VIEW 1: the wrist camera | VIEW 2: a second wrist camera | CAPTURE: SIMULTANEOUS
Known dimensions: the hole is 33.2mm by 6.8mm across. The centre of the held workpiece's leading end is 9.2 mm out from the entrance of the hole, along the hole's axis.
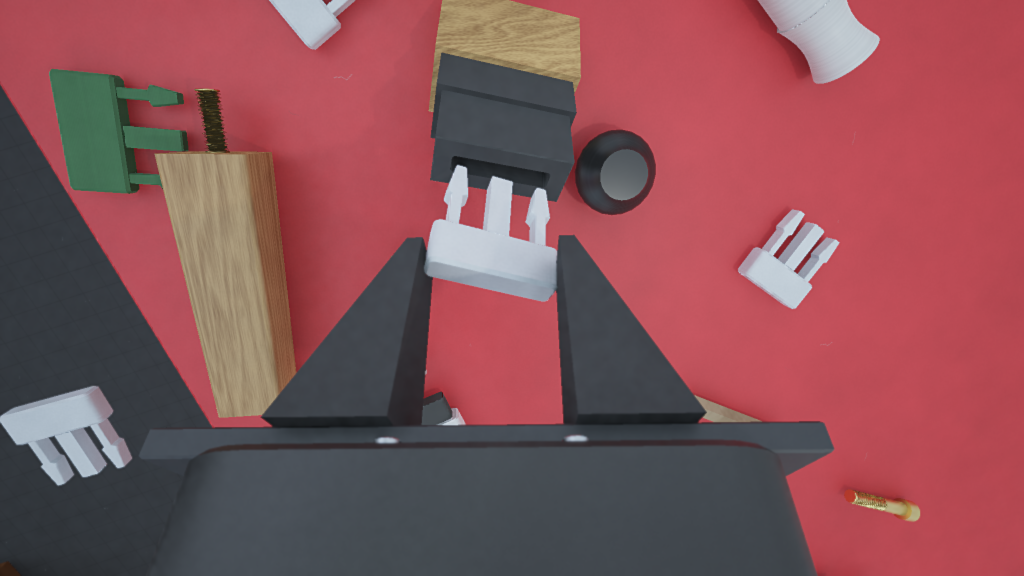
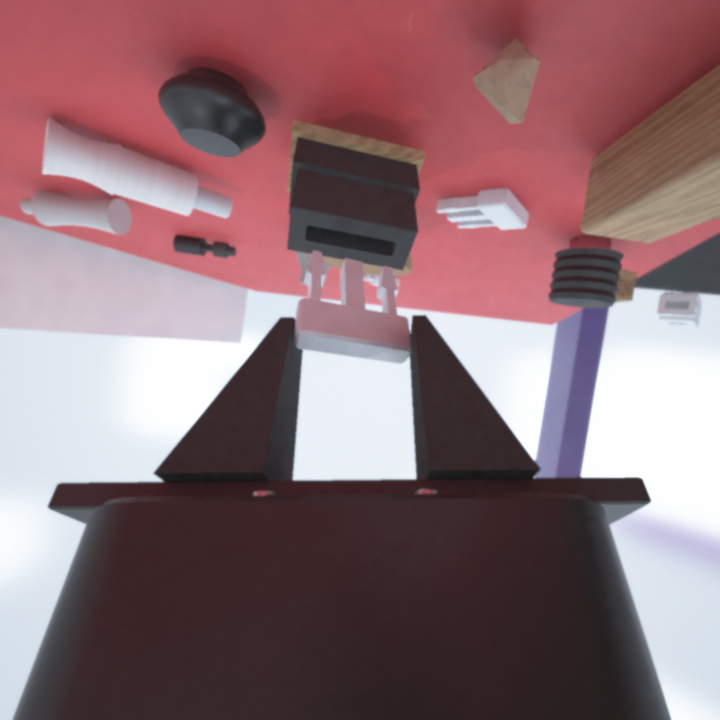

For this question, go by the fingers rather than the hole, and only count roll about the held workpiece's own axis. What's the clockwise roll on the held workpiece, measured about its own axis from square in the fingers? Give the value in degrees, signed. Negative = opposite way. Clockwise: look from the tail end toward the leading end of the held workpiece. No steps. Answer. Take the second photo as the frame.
20
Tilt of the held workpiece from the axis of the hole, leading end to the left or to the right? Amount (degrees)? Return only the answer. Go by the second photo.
left, 3°
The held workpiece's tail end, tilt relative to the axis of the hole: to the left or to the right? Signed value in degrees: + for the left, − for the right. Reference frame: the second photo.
-3
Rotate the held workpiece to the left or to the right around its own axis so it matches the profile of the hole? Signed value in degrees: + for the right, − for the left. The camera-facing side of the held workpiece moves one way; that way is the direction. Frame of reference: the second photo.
-5
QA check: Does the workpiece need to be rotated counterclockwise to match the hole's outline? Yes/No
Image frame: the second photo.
Yes
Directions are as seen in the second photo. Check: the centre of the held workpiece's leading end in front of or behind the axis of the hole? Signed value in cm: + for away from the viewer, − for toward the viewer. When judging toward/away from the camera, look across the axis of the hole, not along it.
0.32
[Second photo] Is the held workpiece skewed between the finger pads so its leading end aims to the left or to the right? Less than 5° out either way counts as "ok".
ok
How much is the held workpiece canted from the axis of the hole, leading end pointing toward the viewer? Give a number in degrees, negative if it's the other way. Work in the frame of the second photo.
1
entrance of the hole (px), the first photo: (500, 172)
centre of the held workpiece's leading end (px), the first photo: (499, 184)
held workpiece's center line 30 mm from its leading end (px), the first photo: (493, 259)
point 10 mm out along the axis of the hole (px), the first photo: (500, 194)
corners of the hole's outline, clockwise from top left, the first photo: (452, 155), (551, 173), (545, 188), (449, 171)
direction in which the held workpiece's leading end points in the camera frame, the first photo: [0.05, -0.82, 0.57]
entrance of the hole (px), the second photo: (351, 241)
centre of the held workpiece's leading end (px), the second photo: (351, 265)
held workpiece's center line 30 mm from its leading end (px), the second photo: (353, 330)
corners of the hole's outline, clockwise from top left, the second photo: (306, 224), (397, 242), (392, 256), (304, 240)
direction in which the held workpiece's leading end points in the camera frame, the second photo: [-0.05, -0.82, 0.57]
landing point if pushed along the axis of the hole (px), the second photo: (351, 248)
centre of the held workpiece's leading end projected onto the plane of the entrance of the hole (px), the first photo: (500, 164)
